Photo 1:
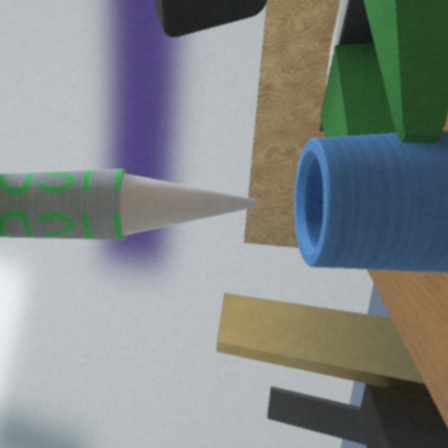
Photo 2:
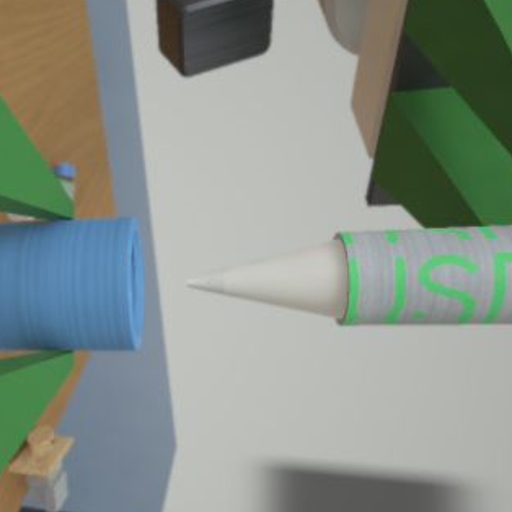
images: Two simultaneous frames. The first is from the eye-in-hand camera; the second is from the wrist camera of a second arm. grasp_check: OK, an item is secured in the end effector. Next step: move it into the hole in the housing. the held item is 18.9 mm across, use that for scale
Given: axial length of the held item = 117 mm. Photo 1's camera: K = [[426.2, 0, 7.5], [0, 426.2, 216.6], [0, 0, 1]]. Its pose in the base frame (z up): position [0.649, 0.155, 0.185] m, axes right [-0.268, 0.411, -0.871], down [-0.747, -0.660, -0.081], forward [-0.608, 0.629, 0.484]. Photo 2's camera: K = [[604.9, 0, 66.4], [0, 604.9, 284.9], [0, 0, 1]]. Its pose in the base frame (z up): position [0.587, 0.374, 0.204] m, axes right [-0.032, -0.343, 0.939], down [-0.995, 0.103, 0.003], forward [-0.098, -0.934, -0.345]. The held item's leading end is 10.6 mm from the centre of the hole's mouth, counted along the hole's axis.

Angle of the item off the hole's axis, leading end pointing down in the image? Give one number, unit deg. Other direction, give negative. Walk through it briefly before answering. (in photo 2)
Leading end at [187, 282]
50 mm back along its center line: [447, 276]
If it were straight, that would be at [447, 276]
The difference has a component of 0.0 px down in the image
At about 5.11 px/mm, that's 0.0 / 5.11 = 0.0 mm
Its rear end leans asin(0.0 / 50) = 0° that way
Answer: 0
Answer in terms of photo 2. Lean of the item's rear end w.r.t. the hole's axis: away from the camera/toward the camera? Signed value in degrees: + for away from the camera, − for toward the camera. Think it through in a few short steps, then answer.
If it were straight, the item would be seen about 89° from end-on
It's seen about 89° from end-on
Its rear end leans 89 - 89 = 0°
Answer: 0
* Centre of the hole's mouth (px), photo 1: [308, 202]
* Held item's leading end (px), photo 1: [255, 203]
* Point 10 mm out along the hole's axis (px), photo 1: [257, 203]
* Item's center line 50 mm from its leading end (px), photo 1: [52, 205]
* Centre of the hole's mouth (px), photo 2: [137, 283]
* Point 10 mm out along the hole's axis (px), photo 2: [184, 282]
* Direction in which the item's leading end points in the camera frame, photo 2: [-0.98, 0.02, 0.22]
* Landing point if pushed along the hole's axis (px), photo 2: [137, 283]
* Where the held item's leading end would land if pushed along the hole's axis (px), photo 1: [308, 202]
